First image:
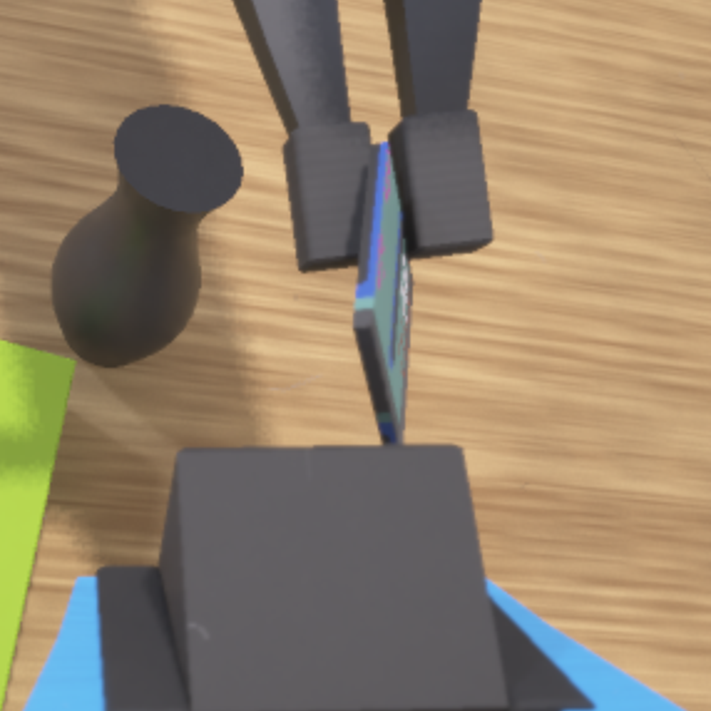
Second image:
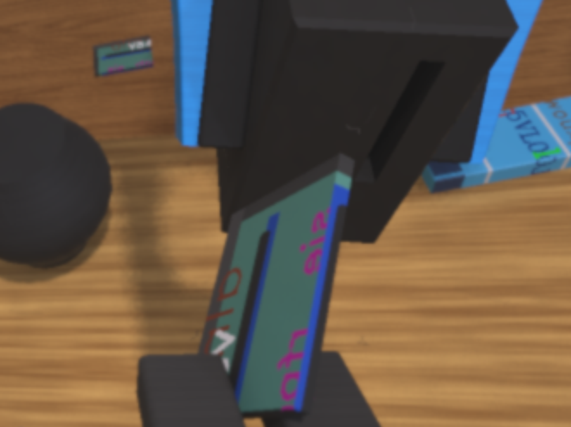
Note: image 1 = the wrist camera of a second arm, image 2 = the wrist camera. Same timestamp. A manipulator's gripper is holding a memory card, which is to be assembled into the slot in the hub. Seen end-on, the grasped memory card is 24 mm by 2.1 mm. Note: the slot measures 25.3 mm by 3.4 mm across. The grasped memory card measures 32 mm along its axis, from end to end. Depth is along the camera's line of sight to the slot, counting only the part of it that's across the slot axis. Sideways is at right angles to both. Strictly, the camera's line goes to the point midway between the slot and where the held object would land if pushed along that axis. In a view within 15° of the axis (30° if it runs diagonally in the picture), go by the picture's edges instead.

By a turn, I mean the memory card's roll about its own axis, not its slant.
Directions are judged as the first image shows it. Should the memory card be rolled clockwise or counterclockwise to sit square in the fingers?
Clockwise
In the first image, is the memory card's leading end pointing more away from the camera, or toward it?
Toward
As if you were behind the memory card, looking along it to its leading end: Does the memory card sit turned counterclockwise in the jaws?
No
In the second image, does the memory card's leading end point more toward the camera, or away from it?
Away
